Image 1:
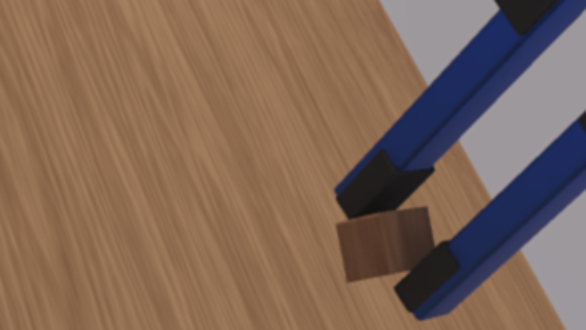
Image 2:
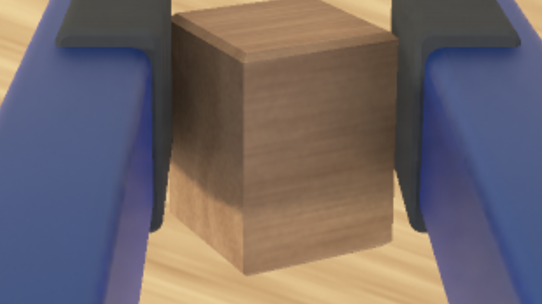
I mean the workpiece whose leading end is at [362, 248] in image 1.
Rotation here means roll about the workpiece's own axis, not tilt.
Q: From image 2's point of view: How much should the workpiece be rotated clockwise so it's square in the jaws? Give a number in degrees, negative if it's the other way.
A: 27

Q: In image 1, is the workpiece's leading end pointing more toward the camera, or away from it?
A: Toward
